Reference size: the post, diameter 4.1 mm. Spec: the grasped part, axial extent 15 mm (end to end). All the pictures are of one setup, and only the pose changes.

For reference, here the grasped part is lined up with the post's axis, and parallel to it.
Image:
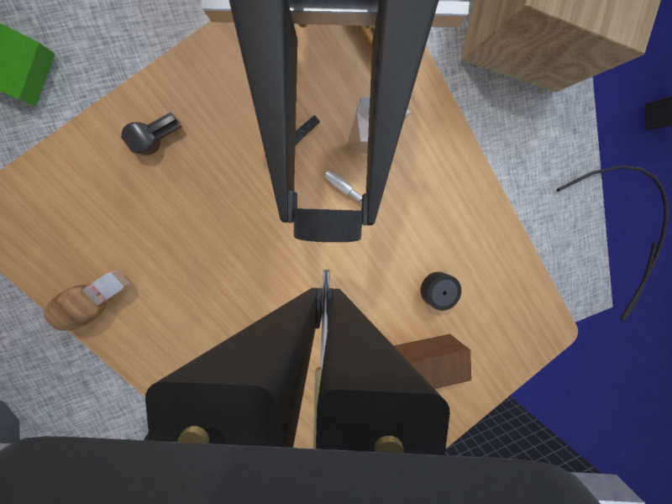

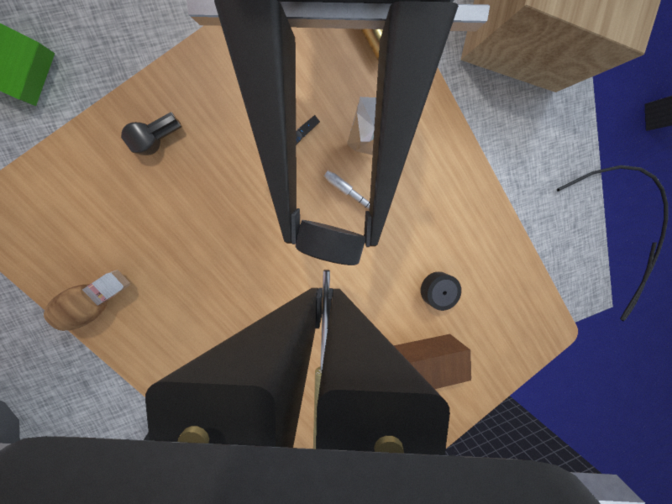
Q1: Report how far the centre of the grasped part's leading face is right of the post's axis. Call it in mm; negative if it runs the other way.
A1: 0.0
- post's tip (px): [326, 269]
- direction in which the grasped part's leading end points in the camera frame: [-0.26, 0.96, 0.14]

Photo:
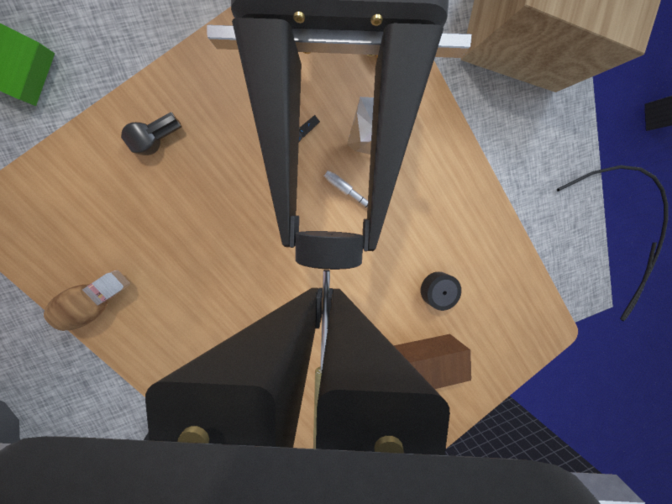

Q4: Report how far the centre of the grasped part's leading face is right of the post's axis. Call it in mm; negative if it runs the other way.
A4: 1.0
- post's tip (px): [326, 269]
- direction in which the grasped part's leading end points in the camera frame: [-0.05, 0.99, 0.16]

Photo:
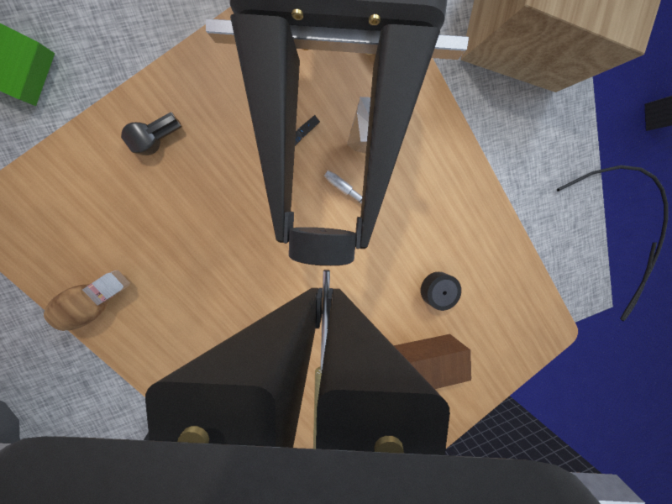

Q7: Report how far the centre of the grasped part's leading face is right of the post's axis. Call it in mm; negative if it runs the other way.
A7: -3.0
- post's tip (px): [326, 269]
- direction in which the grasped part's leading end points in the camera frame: [-0.07, 0.98, 0.18]

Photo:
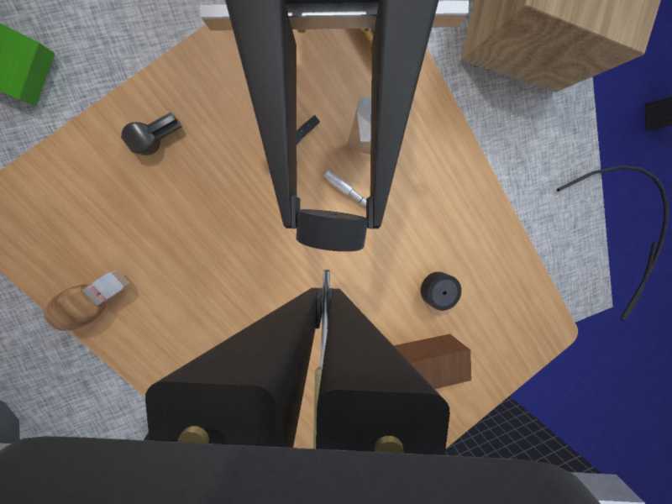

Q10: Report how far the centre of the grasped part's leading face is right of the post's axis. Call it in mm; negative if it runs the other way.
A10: 1.4
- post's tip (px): [326, 269]
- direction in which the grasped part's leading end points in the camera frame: [-0.12, 0.97, 0.23]

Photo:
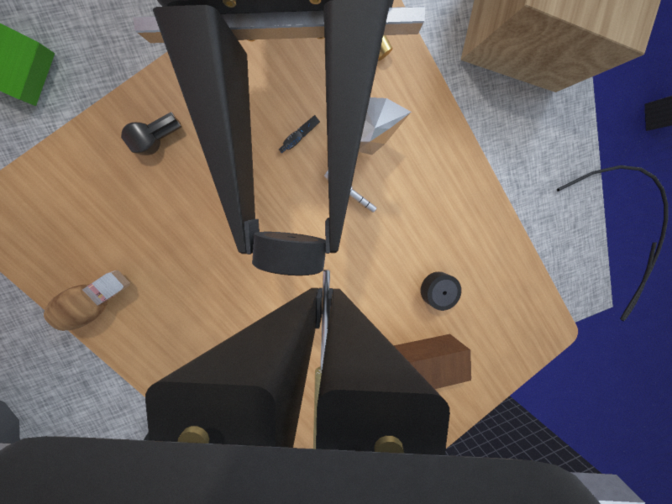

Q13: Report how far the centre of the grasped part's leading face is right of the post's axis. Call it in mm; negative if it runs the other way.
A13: -20.1
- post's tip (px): [326, 269]
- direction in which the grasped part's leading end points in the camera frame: [-0.13, 0.98, 0.16]

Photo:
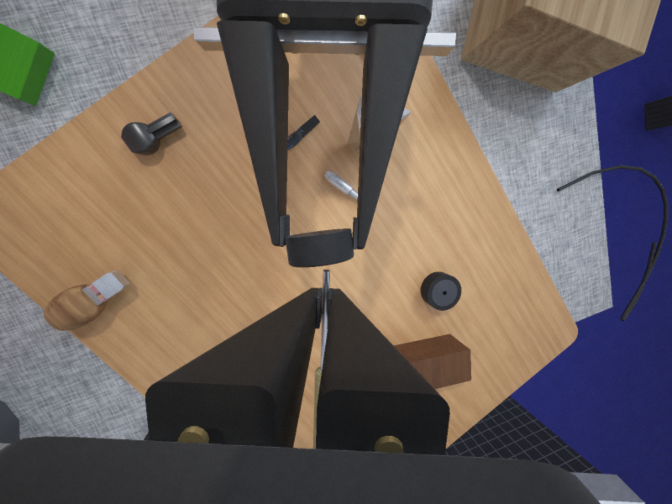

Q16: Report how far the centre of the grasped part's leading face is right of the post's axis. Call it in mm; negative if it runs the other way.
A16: -2.8
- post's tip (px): [326, 269]
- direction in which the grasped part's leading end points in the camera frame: [0.12, 0.98, 0.14]

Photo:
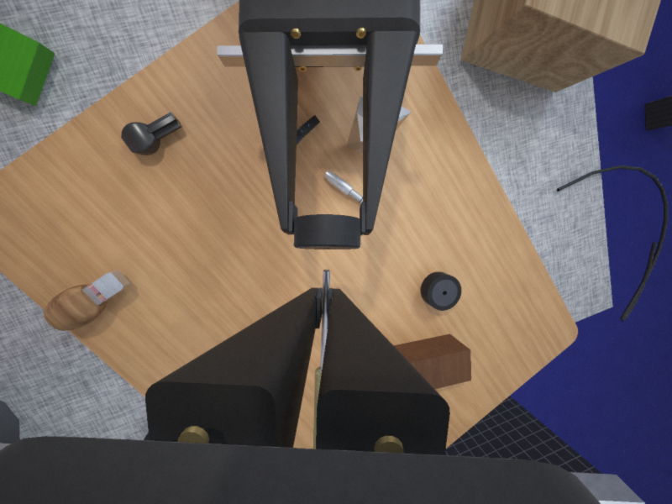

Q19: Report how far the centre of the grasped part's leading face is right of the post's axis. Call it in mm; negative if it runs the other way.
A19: 0.0
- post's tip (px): [326, 269]
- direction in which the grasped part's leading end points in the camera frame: [-0.01, 1.00, -0.04]
